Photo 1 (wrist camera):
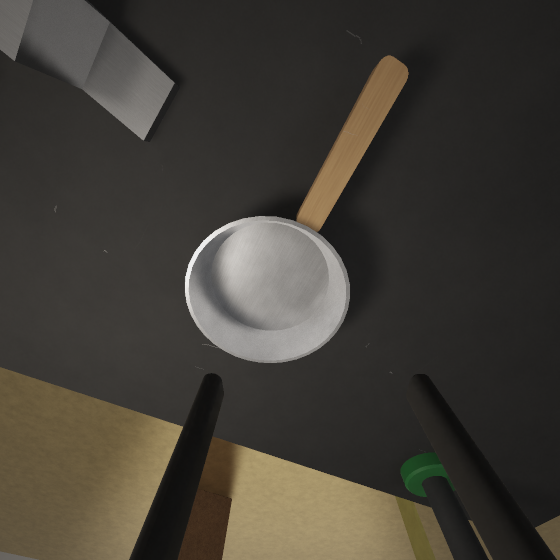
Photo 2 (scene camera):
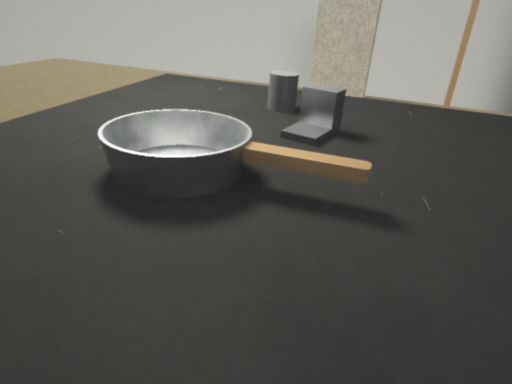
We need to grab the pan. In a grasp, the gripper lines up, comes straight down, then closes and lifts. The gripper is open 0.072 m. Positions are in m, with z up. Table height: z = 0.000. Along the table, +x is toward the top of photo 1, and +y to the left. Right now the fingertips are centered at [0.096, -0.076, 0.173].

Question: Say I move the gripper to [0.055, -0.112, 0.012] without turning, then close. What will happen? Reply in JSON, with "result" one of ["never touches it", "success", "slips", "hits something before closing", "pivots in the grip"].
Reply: {"result": "pivots in the grip"}

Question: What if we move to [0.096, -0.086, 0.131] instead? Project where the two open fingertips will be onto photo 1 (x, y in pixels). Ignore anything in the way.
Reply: [259, 324] and [390, 324]

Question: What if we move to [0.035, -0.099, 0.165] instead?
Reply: [282, 458] and [419, 460]

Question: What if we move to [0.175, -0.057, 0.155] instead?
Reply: [158, 166] and [375, 160]

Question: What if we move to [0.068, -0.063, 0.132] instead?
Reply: [223, 364] and [343, 365]

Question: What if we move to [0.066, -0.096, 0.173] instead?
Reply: [275, 434] and [438, 436]

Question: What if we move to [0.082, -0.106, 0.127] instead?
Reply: [295, 341] and [417, 341]

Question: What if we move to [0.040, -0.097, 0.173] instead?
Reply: [277, 468] and [426, 470]

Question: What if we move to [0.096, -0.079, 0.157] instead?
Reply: [238, 357] and [396, 357]
